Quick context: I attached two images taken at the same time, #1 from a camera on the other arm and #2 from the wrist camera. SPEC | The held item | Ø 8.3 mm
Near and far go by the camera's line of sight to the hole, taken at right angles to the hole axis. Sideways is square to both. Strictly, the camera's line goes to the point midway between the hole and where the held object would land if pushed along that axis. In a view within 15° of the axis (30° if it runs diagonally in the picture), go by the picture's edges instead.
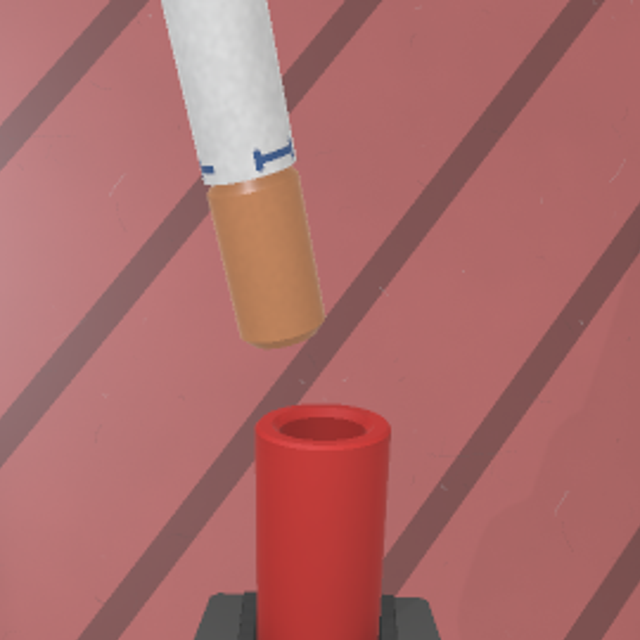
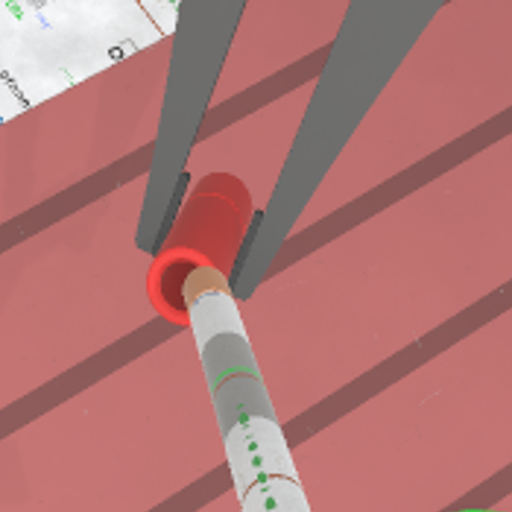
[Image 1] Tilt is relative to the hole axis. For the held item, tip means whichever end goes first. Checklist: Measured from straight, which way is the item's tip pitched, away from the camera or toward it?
The tip is pitched 4.0° away from the camera.
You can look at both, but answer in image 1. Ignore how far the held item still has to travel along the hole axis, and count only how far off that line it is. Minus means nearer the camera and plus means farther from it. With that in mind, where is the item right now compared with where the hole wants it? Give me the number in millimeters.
-5 mm
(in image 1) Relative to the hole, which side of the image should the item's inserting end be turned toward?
Left
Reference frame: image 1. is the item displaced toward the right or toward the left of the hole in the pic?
toward the left
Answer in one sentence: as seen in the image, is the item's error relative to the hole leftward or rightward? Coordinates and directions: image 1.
Its error is leftward.
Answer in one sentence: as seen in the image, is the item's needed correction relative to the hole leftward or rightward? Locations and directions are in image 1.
Its needed correction is rightward.
